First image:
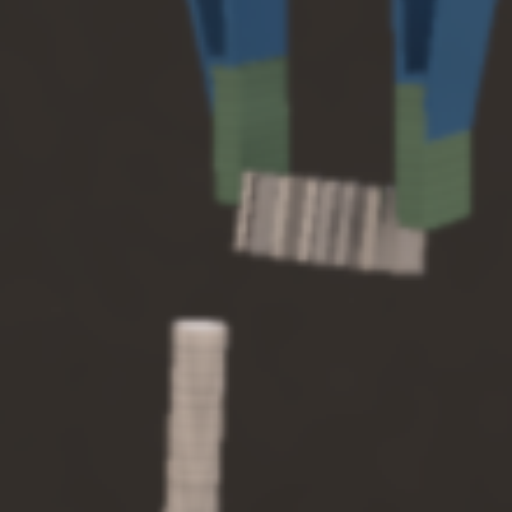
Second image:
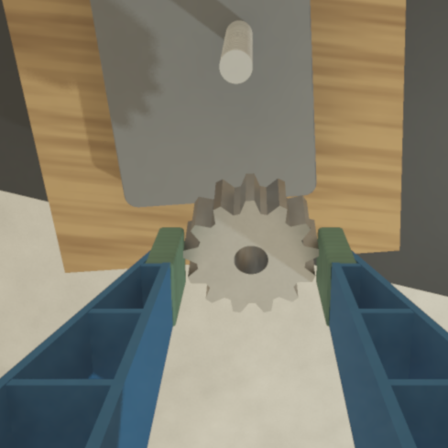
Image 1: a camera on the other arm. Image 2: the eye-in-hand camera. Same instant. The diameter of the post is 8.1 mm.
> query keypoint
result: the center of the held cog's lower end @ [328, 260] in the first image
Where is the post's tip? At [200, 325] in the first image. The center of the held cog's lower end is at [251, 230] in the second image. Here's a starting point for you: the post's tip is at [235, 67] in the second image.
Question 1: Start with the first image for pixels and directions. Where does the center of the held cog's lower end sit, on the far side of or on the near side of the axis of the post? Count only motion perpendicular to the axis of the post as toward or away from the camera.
far side
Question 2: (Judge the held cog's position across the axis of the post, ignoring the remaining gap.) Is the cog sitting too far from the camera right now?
Yes
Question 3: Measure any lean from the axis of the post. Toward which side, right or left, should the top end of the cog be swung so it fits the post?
left
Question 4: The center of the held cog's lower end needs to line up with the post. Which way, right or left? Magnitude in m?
left, 0.021 m
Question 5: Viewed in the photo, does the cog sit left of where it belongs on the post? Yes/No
No
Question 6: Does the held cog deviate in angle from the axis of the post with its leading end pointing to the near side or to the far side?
near side
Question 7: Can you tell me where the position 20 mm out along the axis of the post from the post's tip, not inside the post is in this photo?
[206, 203]
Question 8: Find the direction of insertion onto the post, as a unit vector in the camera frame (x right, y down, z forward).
[-0.05, 1.00, 0.06]
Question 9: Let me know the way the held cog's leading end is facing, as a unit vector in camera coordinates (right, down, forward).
[-0.13, 0.99, -0.03]
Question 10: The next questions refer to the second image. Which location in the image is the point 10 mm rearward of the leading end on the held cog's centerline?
[251, 251]
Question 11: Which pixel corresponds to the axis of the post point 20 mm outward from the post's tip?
[234, 86]
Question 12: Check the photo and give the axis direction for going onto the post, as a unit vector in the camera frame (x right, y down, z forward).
[0.00, -0.46, 0.89]
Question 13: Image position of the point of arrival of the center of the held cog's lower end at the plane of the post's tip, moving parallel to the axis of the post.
[251, 220]
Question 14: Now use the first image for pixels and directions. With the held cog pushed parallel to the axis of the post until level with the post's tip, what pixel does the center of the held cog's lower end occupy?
[326, 296]
